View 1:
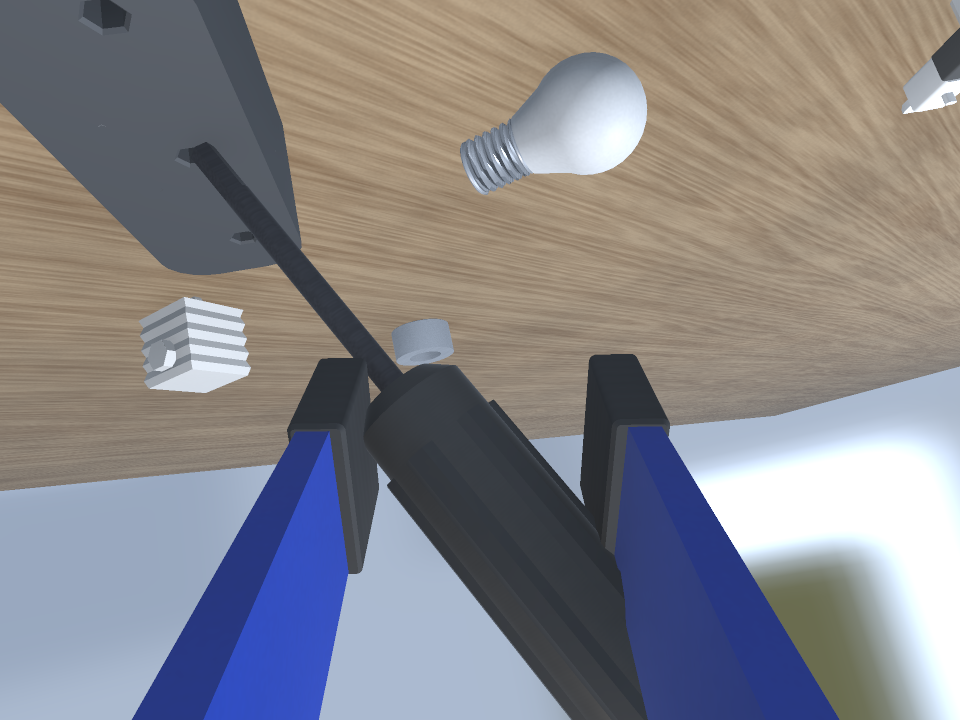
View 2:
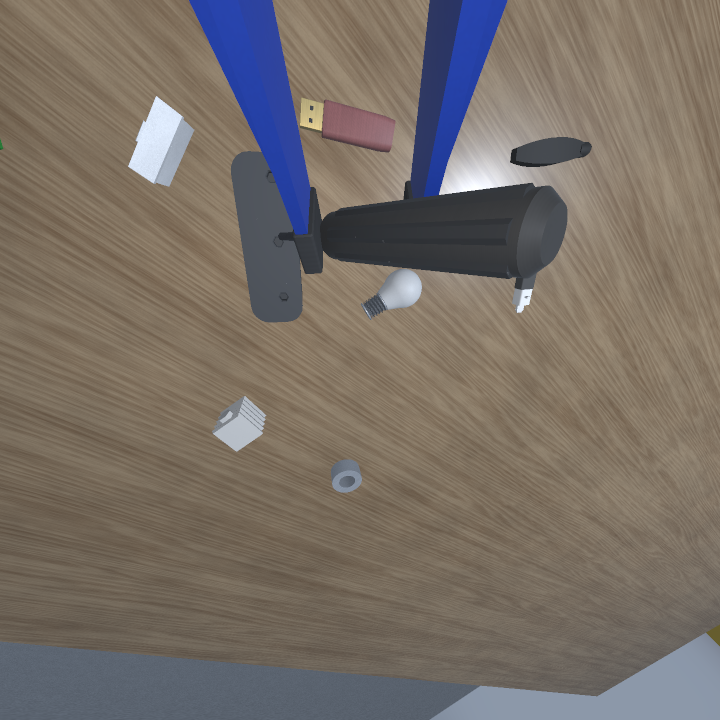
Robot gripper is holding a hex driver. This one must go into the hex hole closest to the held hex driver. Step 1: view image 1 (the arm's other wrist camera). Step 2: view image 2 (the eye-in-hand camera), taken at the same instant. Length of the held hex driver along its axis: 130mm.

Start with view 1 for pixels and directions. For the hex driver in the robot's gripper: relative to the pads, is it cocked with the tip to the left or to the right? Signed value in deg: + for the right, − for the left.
-39
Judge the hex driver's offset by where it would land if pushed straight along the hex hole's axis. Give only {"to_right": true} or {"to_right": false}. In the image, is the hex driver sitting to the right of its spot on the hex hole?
{"to_right": true}
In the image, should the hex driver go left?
Yes
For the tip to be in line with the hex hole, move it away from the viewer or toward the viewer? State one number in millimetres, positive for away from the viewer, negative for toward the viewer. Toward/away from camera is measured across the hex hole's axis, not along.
+3
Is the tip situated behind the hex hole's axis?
no
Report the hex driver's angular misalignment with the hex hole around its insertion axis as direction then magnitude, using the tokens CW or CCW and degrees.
CW 11
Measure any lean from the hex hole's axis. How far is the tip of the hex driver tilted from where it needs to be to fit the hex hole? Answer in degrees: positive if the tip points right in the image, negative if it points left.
-26°
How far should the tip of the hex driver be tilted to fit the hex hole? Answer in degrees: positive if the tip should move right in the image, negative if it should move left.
+26°
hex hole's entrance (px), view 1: (193, 157)
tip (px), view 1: (201, 151)
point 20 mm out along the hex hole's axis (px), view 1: (207, 269)
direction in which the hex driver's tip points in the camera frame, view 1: [-0.64, -0.75, 0.18]
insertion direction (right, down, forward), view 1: [-0.21, -0.95, 0.24]
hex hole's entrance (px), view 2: (278, 241)
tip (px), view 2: (281, 236)
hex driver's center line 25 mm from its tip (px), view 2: (303, 236)
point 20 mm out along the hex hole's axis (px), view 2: (274, 243)
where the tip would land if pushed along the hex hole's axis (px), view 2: (281, 236)
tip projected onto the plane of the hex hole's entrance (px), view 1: (201, 146)
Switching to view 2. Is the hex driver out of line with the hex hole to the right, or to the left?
right
